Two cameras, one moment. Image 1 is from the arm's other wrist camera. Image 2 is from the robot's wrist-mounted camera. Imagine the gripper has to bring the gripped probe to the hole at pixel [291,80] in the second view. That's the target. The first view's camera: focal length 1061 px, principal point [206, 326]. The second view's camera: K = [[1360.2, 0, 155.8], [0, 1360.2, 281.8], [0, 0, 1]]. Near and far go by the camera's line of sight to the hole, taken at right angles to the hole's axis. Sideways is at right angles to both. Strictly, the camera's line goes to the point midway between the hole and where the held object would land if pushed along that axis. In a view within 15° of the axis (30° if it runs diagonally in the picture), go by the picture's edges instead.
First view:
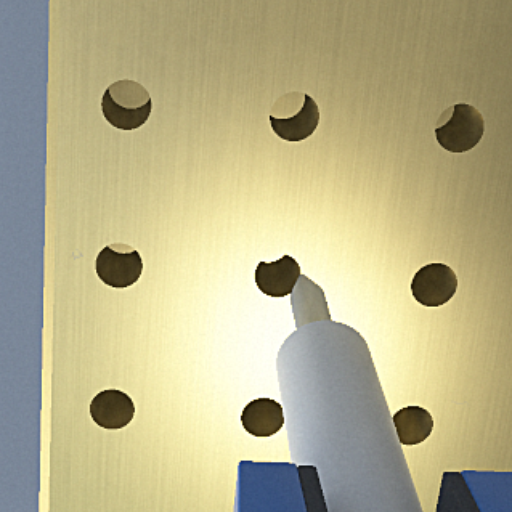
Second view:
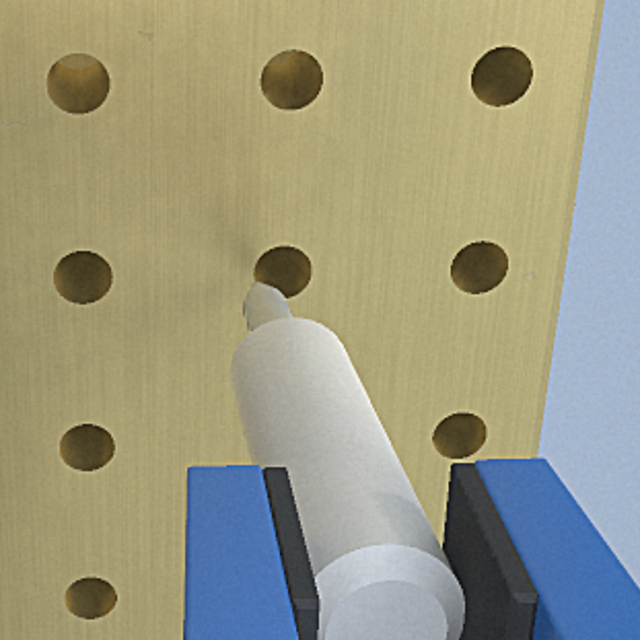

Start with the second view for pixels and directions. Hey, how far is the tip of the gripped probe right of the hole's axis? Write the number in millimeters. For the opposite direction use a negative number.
-13.5
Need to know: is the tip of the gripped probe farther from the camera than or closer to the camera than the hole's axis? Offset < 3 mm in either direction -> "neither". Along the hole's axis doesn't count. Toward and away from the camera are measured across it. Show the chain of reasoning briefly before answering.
The second view: tip at [255, 283], hole at [291, 80]
The first view: tip at [302, 275], hole at [262, 417]
Let g be the gap along the axis, d the offset away from the second view's camera, and s the offset to the right in the second view
s ≈ -13.5 mm
In the second view it looks 22.1 mm out along the axis: 0.34 g + 0.93 d + 0.11 s = 22.1
In the first view it looks -22.4 mm out along the axis: 0.45 g - 0.89 d + 0.1 s = -22.4
Solving: g = 2.0 mm, d = 24.6 mm
Answer: farther
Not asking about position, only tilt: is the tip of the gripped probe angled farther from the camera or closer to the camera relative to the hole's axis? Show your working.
If it were straight, the gripped probe would be seen about 27° from end-on
It's seen about 21° from end-on
Its rear end leans 27 - 21 = 6° closer to the camera, so its tip points farther from the camera
Answer: farther
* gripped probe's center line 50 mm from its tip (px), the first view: [342, 441]
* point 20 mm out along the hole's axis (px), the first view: [272, 473]
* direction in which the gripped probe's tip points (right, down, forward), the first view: [-0.02, -0.46, 0.89]
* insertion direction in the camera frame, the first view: [-0.03, -0.37, 0.93]
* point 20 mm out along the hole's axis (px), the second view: [318, 134]
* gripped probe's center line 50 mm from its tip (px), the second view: [319, 455]
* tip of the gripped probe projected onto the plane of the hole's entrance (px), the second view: [254, 278]
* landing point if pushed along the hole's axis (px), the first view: [300, 272]
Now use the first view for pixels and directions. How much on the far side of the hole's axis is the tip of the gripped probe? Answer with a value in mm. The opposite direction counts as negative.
-25.1
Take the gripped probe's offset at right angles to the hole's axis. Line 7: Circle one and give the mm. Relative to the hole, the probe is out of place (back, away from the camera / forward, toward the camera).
Forward, toward the camera, 25.1 mm
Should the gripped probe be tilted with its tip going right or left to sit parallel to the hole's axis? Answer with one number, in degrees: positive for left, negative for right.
2
